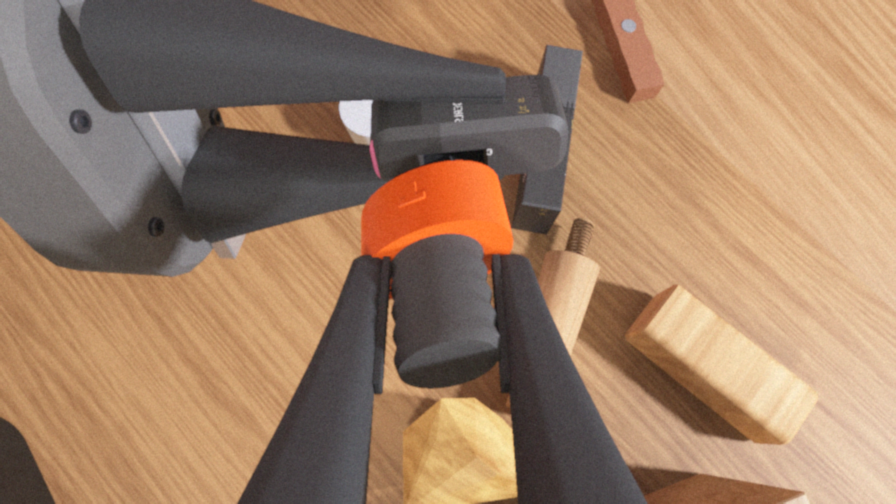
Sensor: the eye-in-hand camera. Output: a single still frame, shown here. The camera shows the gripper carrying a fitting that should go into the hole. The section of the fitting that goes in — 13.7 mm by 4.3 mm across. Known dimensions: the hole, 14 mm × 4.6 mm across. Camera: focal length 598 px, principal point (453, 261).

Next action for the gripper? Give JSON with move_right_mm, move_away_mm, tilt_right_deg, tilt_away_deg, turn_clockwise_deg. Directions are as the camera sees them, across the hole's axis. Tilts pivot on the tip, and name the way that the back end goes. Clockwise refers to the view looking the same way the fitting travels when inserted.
{"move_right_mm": 6.5, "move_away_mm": 1.3, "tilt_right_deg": -3, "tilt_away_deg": 5, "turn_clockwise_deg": 19}

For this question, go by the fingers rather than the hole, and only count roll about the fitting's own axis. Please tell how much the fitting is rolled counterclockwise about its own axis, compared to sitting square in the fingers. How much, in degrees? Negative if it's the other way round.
23.7

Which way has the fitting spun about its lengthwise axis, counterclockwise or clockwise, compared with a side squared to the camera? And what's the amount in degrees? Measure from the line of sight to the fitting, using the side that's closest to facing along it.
19.6 deg counterclockwise

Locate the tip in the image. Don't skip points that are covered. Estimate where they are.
(425, 171)

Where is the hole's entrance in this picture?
(453, 161)

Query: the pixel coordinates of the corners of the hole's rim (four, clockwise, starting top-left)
(422, 157), (484, 151), (484, 166), (424, 171)

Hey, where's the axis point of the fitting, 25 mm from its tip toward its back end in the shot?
(435, 253)

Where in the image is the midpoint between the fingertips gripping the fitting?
(441, 260)

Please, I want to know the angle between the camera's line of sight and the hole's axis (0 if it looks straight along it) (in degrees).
43.4

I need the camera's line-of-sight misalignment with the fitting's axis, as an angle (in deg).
38.8

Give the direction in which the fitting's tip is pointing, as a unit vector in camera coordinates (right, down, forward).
[-0.11, -0.73, 0.67]

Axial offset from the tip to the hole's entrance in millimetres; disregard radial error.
3.9 mm

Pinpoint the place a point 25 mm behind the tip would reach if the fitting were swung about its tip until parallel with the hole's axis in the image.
(429, 261)

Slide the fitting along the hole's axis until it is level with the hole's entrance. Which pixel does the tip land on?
(424, 159)
